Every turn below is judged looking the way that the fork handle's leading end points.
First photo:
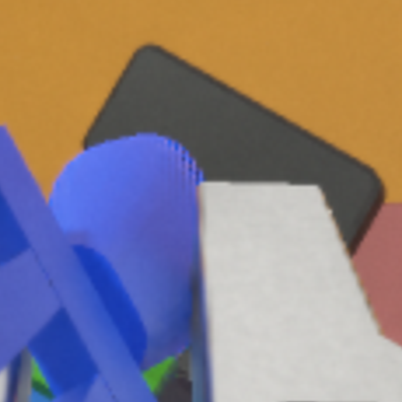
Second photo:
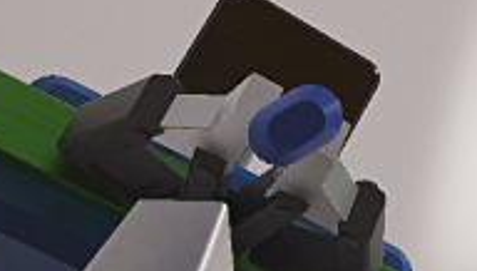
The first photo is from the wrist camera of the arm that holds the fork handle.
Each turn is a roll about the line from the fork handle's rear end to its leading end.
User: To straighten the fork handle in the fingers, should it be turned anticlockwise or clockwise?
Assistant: clockwise

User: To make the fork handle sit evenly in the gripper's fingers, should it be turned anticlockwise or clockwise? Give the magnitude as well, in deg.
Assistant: clockwise, 31°
